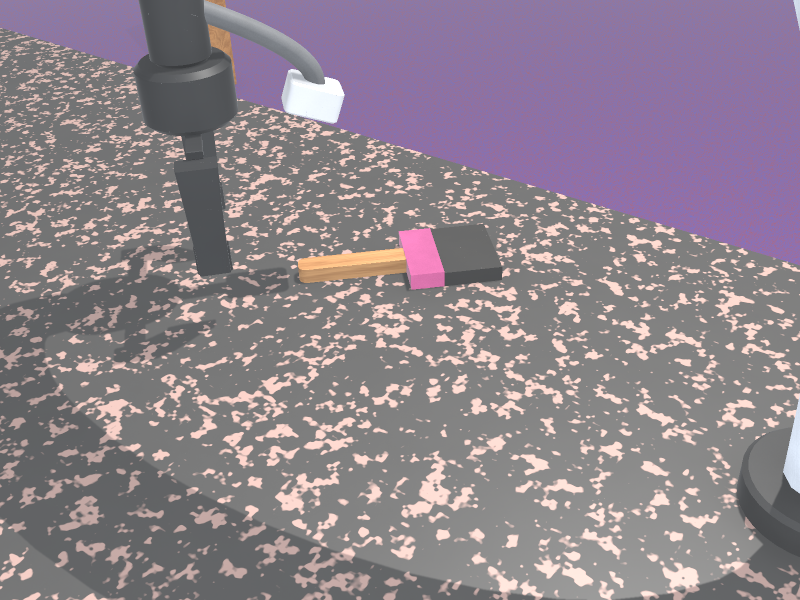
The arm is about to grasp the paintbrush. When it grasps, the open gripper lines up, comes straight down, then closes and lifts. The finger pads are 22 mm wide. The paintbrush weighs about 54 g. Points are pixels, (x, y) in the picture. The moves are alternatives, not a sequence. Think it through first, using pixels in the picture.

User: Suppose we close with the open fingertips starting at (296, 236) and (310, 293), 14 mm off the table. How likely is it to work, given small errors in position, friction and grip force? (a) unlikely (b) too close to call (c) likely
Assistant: Way in: clear.
Between the pads: nothing. They close 2 mm short of it.
Answer: a

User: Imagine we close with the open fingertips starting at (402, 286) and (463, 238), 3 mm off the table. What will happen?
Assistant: Way in: a finger hits the paintbrush at (458, 226).
Answer: A finger hits the paintbrush on the way in.

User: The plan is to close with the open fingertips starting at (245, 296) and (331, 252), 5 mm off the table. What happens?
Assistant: Way in: clear.
The fingers overlap it by 7 mm from their tips.
They only catch its edge, so the first finger pushes it aside.
Answer: A finger catches its edge, and pushes it aside.

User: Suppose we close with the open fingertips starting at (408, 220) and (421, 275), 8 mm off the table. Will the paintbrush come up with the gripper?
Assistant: Way in: a finger hits the paintbrush at (438, 272).
Answer: No.
